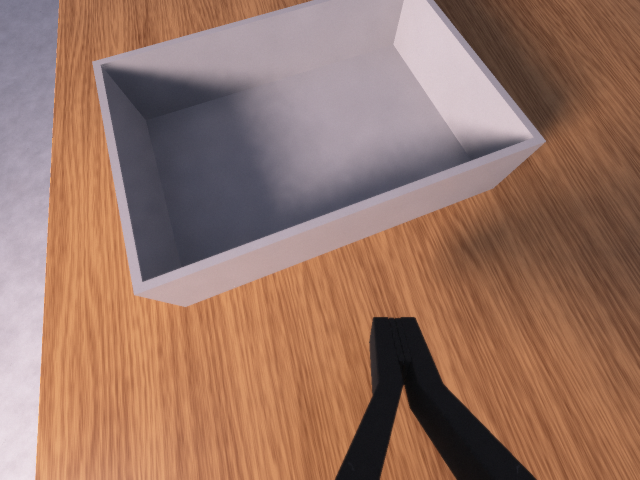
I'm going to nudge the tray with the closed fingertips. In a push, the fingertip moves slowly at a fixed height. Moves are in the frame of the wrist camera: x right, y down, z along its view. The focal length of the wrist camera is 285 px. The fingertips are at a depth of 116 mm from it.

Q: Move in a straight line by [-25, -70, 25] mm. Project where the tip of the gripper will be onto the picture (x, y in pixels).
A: [328, 172]

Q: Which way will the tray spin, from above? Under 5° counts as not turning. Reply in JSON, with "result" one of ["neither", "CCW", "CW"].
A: {"result": "neither"}
